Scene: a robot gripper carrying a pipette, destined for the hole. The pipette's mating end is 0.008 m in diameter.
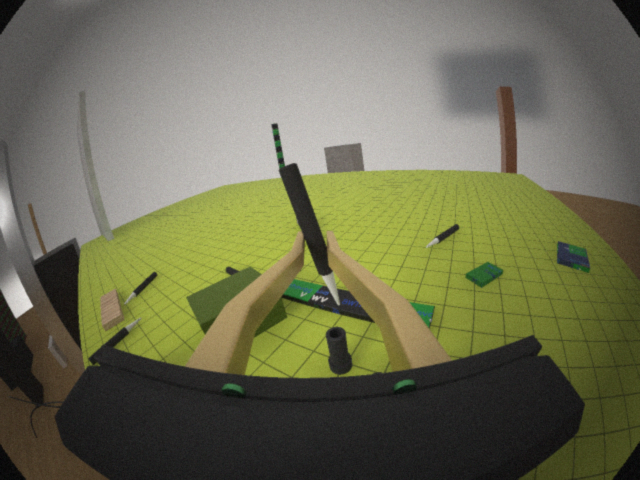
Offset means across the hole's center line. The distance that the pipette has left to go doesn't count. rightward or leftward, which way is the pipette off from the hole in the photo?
rightward
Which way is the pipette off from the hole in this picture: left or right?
right
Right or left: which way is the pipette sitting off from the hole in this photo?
right
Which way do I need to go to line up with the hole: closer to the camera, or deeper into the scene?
Closer to the camera.
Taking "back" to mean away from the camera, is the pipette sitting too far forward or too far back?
too far back
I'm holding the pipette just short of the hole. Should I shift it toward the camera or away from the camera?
I should shift it toward the camera.
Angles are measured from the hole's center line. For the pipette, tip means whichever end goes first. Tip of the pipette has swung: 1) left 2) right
2
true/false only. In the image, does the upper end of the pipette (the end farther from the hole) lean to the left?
true
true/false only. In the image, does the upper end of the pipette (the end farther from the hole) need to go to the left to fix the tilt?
false
